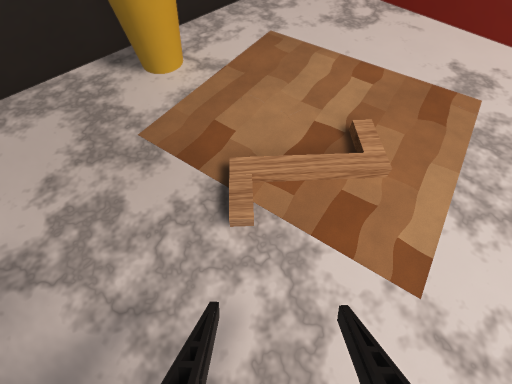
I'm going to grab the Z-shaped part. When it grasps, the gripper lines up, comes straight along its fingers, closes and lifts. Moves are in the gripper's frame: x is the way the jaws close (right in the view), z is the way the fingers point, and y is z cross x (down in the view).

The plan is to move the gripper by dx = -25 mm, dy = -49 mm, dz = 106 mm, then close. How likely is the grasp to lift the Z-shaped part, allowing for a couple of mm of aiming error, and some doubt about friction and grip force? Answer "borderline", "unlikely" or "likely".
unlikely

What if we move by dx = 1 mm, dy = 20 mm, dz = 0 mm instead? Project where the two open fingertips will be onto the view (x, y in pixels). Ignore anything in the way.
(223, 342) and (336, 346)

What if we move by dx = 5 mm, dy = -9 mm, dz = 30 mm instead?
(236, 258) and (334, 261)

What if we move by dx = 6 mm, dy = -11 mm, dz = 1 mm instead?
(231, 287) and (352, 291)

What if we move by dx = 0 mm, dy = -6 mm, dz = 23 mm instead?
(225, 270) and (327, 272)
